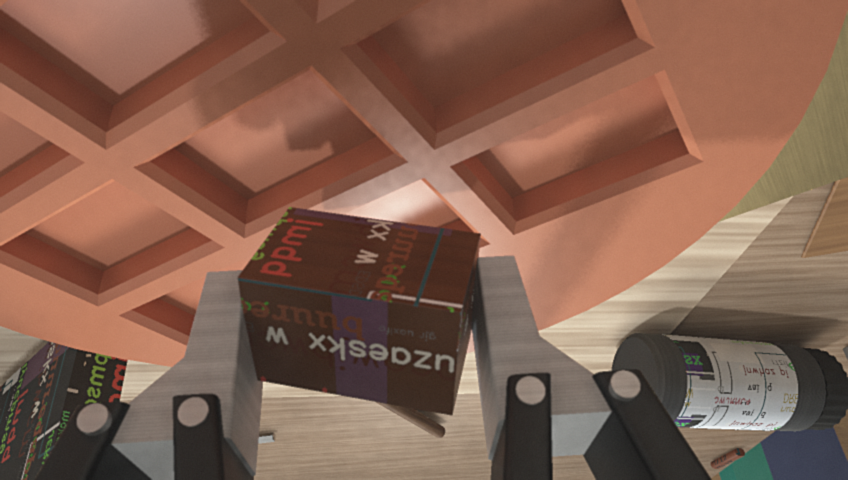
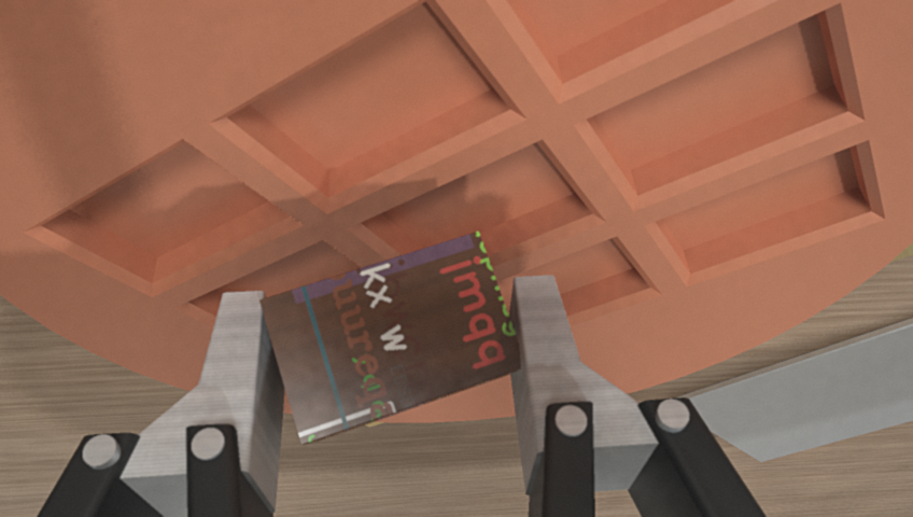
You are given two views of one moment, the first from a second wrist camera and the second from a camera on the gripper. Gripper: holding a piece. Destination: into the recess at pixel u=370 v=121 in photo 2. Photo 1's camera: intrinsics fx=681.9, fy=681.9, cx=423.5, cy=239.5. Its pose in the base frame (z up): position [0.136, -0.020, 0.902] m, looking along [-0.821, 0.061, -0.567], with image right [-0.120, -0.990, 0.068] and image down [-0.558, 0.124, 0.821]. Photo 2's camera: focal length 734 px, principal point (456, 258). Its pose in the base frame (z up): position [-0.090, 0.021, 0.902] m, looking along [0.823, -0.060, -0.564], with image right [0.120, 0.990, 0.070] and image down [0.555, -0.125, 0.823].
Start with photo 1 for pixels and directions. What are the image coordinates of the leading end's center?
(383, 269)
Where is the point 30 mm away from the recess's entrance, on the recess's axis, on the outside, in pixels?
(382, 360)
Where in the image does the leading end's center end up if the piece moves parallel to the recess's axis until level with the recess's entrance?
(380, 194)
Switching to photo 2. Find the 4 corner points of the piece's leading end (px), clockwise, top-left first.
(259, 299), (478, 230), (465, 261), (280, 320)
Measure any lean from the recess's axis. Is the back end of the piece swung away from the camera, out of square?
Yes
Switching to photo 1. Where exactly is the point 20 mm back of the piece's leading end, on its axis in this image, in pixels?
(355, 333)
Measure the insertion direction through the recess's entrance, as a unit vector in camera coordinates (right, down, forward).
[-0.07, -0.82, 0.57]
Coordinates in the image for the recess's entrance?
(378, 247)
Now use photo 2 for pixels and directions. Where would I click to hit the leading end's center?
(373, 278)
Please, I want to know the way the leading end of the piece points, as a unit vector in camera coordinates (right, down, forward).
[-0.32, -0.93, 0.18]
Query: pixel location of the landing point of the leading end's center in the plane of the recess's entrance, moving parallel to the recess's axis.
(372, 196)
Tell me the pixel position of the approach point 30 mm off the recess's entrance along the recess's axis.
(371, 263)
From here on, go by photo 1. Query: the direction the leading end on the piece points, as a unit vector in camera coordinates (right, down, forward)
[0.20, -0.53, 0.82]
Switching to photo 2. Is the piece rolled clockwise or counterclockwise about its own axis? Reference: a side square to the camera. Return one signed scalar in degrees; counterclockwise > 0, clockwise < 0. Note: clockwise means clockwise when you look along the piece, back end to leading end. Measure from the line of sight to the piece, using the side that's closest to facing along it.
-2
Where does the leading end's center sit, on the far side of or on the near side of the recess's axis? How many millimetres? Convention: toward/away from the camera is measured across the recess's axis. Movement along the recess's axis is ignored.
Far side, 20.4 mm
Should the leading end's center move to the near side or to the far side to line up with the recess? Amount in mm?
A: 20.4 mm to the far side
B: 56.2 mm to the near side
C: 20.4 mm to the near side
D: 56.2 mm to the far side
C
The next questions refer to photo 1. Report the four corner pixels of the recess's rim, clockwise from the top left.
(274, 251), (421, 186), (479, 243), (343, 296)
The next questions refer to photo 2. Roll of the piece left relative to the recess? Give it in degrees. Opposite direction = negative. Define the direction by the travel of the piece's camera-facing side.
-32
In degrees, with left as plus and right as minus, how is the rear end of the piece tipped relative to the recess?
-17°
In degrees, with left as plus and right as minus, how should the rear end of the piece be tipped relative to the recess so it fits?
+17°
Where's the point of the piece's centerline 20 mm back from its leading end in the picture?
(407, 383)
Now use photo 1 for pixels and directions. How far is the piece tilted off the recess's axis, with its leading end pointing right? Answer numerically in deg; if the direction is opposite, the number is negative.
+16
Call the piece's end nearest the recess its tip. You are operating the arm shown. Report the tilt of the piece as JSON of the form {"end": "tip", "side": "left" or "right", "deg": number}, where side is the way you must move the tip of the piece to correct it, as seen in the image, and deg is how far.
{"end": "tip", "side": "left", "deg": 16}
